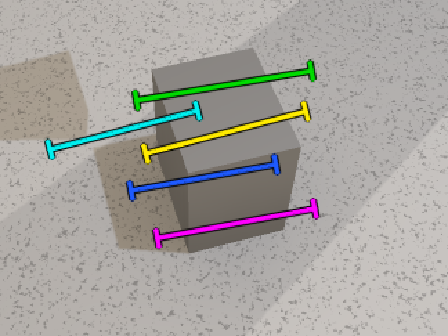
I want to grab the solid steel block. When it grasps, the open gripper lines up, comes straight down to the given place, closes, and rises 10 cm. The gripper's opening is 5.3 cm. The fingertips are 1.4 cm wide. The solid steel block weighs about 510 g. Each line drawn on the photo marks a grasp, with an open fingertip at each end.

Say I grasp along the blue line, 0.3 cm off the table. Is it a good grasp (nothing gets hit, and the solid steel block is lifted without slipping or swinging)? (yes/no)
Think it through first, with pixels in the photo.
Open fingertips: (130, 190) and (275, 164)
Way in: clear.
The fingers overlap it by 4.4 cm from their tips.
Width at the pads: 3.4 cm
Once gripped, the pads press on it head-on.
Weight: about 510 g
Center of mass: (220, 152), 0.5 cm horizontally from the middle of where it's gripped
The pads can hold that.
Answer: yes
